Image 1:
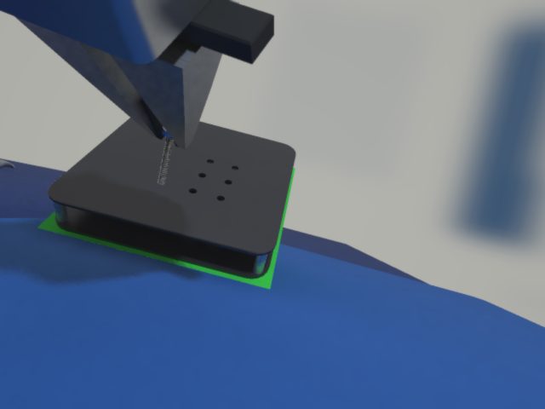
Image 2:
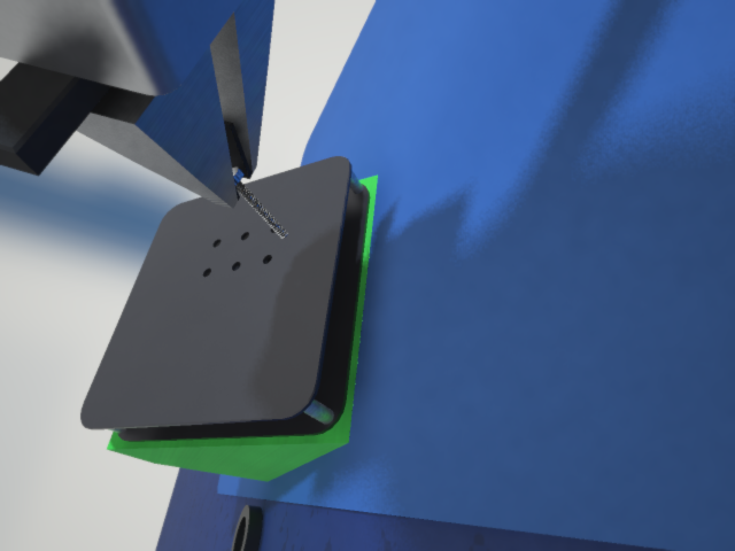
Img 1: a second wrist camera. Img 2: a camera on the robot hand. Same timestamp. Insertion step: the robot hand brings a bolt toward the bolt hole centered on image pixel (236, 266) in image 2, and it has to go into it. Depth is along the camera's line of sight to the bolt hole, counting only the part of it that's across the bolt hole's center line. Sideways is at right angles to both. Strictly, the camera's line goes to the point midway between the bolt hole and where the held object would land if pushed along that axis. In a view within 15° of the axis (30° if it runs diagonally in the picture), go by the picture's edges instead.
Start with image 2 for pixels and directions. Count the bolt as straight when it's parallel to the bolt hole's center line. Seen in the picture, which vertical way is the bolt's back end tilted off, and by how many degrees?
Up, 2°

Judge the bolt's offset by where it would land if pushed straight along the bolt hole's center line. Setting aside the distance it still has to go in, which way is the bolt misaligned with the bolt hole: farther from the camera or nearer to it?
Nearer

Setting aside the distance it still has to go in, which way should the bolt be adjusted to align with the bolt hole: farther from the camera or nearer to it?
Farther

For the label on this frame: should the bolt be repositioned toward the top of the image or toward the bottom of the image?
Bottom

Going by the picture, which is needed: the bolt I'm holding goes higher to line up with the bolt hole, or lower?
lower

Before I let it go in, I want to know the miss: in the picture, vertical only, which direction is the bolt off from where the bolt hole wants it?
Up

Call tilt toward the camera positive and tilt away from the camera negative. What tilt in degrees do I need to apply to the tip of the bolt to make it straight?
-9°

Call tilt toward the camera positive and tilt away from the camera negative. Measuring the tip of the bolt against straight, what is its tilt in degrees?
+9°

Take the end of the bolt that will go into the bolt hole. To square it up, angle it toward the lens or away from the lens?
Away from the lens
